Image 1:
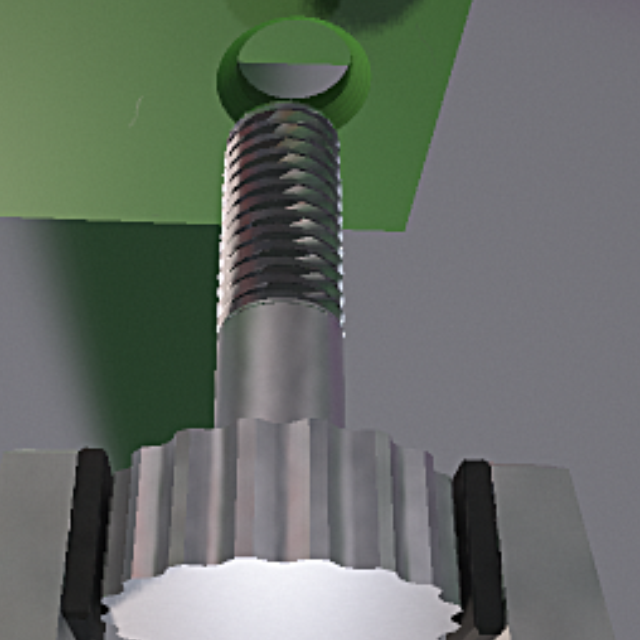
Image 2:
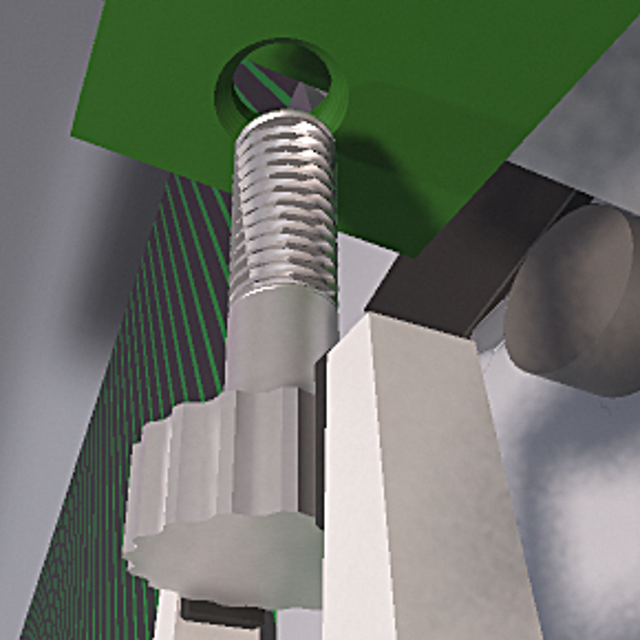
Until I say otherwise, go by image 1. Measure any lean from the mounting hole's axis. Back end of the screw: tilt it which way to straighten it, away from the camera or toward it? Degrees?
Away from the camera, 3°

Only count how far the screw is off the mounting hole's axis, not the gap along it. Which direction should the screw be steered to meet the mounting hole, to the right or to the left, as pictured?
It should be steered to the right.
